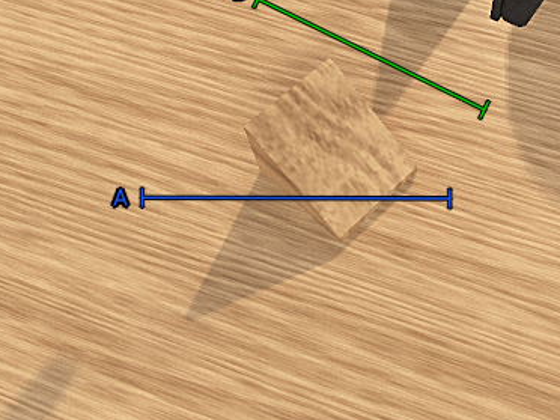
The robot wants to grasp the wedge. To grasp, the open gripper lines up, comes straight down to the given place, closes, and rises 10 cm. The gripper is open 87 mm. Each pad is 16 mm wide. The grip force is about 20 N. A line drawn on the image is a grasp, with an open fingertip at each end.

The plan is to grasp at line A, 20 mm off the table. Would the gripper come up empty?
Yes.
